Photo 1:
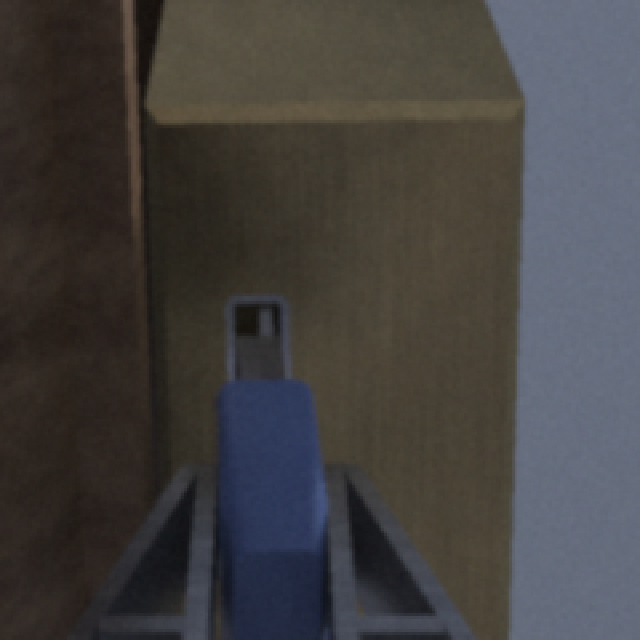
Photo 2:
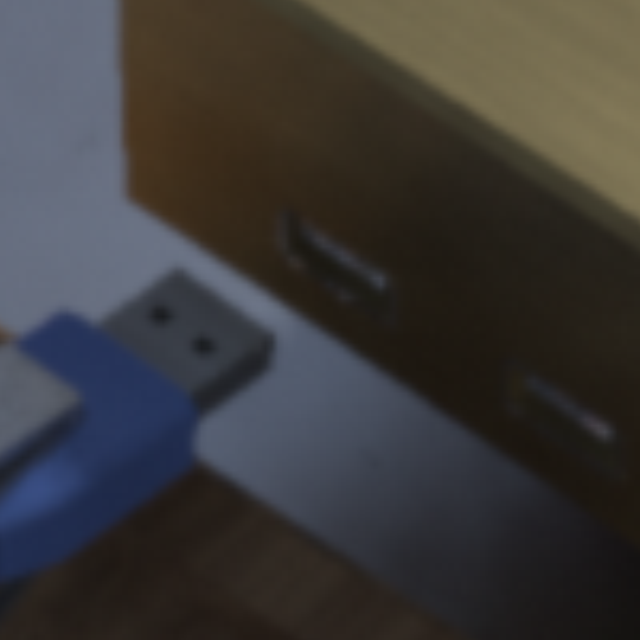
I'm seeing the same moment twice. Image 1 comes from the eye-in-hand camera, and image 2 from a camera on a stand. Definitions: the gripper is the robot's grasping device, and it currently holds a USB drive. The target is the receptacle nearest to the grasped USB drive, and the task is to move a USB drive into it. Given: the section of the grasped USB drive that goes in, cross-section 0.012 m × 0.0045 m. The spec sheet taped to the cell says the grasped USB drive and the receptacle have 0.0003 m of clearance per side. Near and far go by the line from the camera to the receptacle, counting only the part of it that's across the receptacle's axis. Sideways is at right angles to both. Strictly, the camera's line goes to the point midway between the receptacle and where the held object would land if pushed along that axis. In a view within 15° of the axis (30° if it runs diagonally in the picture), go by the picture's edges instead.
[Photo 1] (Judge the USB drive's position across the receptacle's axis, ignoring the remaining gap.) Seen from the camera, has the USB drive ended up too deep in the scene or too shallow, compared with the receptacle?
Too shallow
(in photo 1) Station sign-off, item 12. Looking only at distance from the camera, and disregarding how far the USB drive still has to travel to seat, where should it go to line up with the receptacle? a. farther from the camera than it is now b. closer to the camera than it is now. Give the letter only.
a
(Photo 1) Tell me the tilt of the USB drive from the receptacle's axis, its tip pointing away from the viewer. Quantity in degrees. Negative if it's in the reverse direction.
0
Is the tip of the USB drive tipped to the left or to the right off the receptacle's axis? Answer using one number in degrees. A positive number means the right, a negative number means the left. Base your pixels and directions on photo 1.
-3
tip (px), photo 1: (259, 388)
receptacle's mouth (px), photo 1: (258, 354)
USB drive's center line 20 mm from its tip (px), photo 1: (268, 511)
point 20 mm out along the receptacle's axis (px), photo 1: (256, 465)
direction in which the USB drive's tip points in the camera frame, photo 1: [-0.05, -0.27, 0.96]
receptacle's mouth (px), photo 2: (337, 267)
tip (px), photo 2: (226, 316)
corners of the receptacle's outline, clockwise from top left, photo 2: (286, 212), (389, 282), (389, 322), (286, 252)
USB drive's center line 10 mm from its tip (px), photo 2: (146, 373)
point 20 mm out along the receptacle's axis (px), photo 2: (181, 388)
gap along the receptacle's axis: 11 mm
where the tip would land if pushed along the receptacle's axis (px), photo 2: (313, 249)
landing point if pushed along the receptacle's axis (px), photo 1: (259, 330)
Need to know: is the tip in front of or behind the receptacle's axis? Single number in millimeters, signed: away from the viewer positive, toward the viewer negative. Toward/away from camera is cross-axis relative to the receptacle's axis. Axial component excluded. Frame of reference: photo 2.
1
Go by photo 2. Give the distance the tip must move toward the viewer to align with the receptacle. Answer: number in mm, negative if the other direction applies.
1
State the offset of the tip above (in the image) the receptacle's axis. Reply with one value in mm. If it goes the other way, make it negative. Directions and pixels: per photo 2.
3
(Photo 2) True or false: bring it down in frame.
True
